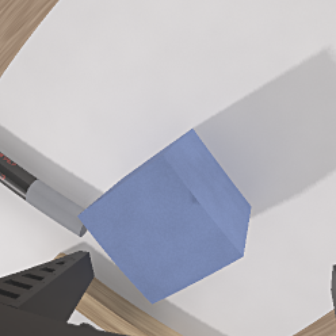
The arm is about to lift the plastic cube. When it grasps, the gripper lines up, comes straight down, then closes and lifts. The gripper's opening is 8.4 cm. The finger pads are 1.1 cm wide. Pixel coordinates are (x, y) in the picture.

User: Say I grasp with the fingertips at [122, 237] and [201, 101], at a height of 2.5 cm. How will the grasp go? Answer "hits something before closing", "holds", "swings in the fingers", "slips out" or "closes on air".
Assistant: holds
